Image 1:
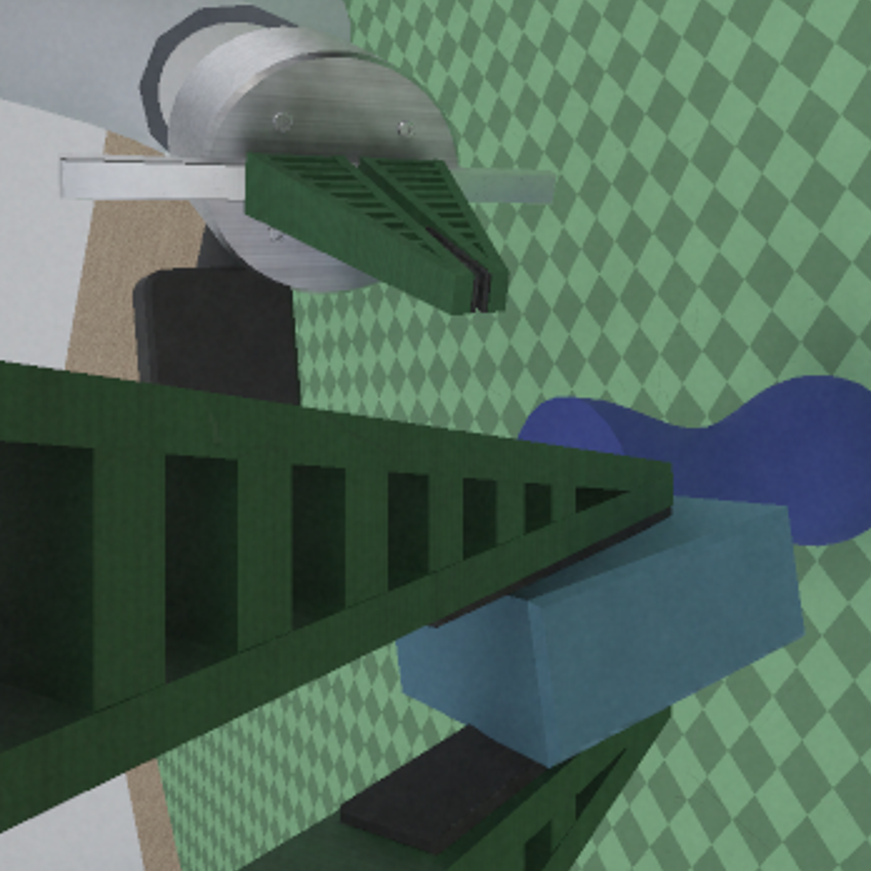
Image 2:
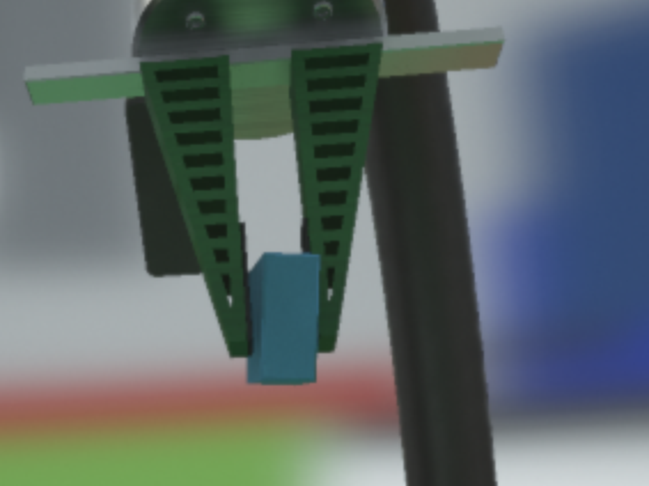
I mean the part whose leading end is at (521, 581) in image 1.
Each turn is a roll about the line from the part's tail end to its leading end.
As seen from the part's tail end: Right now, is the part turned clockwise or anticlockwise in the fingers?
Anticlockwise
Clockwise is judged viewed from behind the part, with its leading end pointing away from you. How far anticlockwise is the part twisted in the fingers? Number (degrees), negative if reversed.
5
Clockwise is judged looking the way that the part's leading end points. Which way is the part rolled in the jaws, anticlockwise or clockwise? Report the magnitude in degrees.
Anticlockwise, 5 deg
